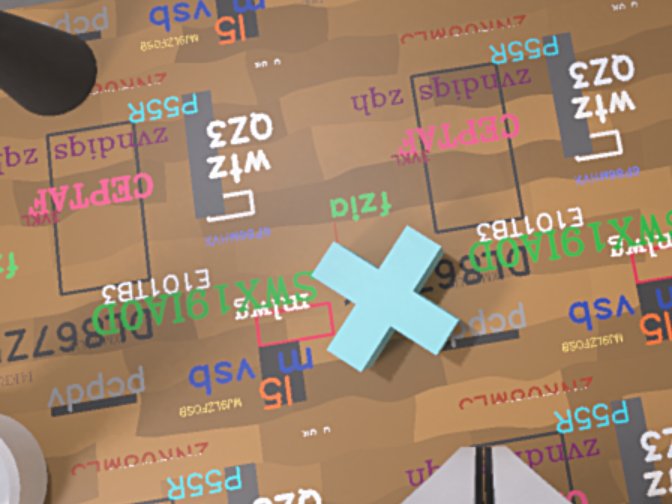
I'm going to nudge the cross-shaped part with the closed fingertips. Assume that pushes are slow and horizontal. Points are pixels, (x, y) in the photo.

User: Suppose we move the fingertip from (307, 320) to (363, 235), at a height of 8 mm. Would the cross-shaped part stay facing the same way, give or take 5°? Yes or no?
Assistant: No
